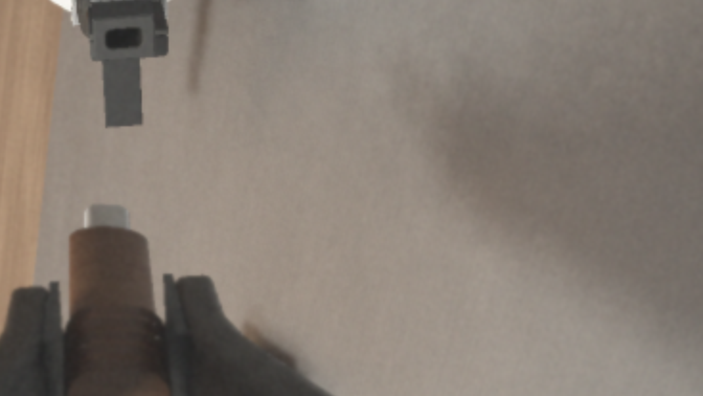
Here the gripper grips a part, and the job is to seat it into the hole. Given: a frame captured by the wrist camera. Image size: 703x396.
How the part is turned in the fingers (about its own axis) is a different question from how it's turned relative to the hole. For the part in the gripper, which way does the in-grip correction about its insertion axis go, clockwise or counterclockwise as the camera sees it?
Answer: counterclockwise
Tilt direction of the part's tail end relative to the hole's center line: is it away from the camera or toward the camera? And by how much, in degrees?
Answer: 0°
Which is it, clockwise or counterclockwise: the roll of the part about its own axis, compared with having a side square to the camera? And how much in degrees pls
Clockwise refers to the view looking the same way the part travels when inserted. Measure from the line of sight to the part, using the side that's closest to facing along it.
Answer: 9° clockwise
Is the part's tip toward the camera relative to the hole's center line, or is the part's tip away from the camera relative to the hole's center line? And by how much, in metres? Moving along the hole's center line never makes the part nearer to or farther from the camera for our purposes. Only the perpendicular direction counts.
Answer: 0.0043 m away
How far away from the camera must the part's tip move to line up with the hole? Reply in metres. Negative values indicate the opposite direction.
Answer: -0.0043
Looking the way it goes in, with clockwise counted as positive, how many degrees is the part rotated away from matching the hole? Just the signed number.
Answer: +9
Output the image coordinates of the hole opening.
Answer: [124, 38]
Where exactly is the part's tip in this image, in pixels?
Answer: [106, 211]
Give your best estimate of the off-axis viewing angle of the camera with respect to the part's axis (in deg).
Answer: 28
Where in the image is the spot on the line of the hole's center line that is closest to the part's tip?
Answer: [140, 184]
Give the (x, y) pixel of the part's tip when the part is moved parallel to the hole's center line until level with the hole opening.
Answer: [97, 61]
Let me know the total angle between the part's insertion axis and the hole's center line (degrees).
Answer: 0
